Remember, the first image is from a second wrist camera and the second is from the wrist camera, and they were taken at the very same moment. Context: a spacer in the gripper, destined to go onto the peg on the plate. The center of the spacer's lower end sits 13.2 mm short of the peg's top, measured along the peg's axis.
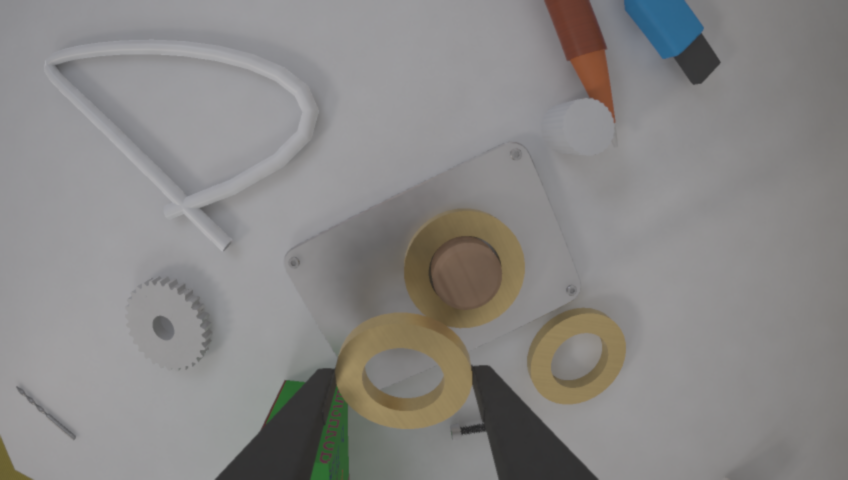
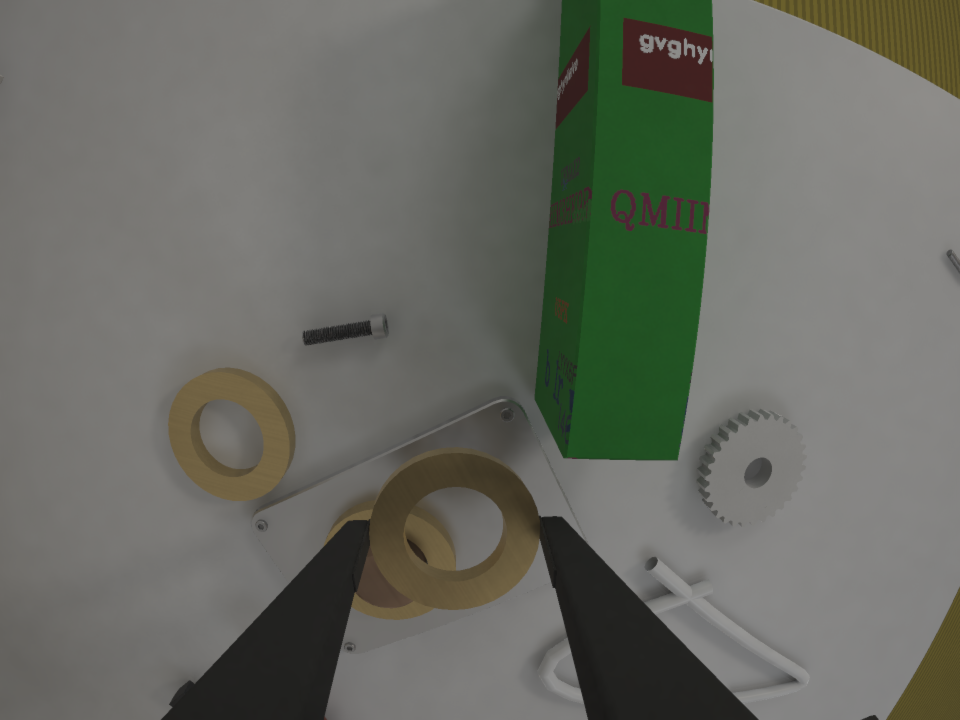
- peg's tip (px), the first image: (468, 278)
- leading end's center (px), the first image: (404, 368)
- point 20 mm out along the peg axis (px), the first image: (477, 298)
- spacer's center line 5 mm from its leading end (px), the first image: (403, 377)
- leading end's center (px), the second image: (453, 526)
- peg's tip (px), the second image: (385, 581)
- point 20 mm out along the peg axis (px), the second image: (377, 619)
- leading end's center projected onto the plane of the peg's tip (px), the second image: (454, 505)
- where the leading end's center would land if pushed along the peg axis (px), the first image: (404, 351)

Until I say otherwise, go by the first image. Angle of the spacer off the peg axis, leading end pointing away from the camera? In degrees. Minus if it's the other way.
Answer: -8

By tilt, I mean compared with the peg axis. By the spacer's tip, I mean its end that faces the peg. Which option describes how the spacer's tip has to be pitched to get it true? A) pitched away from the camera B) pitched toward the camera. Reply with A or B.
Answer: A

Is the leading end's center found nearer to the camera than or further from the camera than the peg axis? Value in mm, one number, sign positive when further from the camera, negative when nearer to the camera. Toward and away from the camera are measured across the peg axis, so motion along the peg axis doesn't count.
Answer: 24.7

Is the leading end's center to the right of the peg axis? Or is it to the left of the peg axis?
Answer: left

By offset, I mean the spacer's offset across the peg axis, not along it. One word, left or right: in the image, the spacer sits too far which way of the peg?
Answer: left

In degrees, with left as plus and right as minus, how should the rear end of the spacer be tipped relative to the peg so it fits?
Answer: -5°

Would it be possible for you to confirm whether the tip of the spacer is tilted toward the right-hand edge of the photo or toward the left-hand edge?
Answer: It is tilted toward the right-hand edge.
